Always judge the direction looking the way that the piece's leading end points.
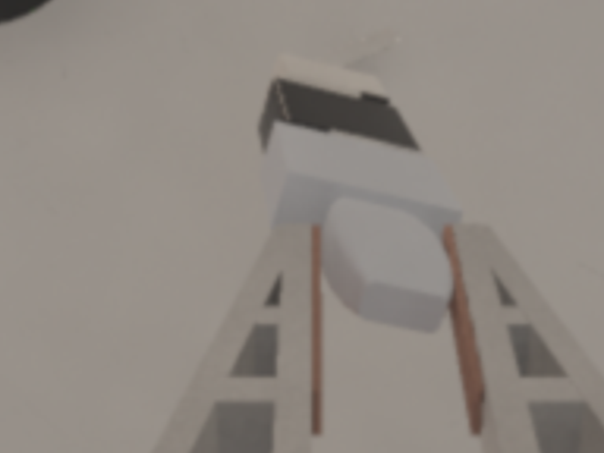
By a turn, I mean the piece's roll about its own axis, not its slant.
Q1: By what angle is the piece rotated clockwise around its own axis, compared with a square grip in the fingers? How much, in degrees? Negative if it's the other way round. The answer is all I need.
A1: 16
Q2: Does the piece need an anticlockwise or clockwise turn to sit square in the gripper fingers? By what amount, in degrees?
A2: 16° anticlockwise
